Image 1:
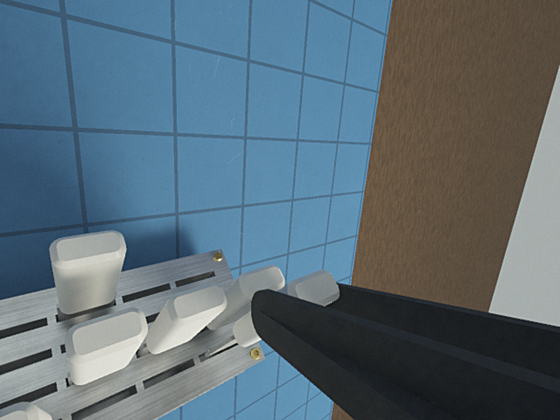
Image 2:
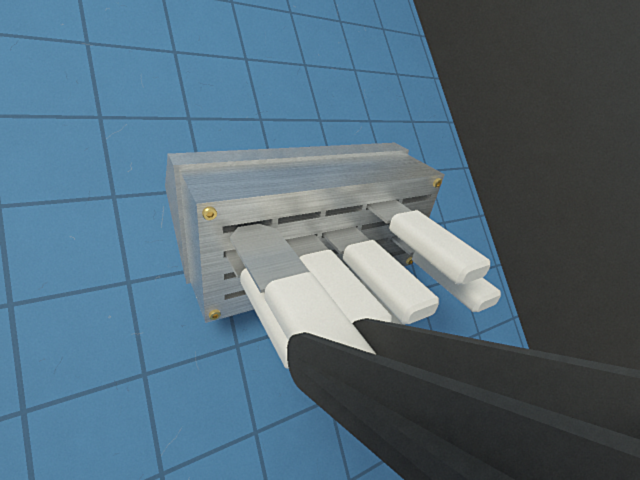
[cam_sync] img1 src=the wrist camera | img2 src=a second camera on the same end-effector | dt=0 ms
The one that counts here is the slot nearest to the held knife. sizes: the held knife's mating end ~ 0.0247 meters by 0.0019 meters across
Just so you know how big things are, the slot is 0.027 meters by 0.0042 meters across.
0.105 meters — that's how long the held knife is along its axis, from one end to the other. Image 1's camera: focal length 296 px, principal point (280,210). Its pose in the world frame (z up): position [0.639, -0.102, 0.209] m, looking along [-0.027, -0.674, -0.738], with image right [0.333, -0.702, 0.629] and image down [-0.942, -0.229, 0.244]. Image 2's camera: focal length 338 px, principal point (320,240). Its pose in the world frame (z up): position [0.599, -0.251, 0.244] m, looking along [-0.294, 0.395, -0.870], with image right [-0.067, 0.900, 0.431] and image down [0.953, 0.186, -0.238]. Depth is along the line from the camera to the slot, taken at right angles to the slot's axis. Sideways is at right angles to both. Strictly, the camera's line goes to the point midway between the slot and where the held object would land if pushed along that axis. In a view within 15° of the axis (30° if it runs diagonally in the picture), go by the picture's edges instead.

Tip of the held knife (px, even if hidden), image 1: (220,349)
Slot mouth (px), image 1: (220,349)
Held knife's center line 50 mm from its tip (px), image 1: (254,327)
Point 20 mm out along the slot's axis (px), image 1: (232,341)
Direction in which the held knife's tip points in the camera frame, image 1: [-0.47, 0.53, 0.70]
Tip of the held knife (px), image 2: (248,226)
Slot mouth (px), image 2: (248,225)
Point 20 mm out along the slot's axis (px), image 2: (262,246)
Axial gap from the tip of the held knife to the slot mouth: 0 mm
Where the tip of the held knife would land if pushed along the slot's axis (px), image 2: (248,226)
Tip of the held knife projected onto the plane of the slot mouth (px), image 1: (220,349)

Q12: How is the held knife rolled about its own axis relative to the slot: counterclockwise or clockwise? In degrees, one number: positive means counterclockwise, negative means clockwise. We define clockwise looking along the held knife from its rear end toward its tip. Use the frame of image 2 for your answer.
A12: 0.0

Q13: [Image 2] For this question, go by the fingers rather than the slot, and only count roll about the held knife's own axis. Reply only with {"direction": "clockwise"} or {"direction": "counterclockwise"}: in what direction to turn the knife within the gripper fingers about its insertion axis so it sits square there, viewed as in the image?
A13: {"direction": "clockwise"}

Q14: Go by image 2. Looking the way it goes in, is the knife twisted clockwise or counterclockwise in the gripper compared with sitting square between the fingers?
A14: It's twisted counterclockwise in the gripper.

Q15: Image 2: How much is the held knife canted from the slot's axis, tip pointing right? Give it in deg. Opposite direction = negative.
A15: 0.0

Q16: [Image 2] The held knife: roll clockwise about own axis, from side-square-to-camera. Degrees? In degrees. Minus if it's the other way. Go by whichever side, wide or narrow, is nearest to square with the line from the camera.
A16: 29.1
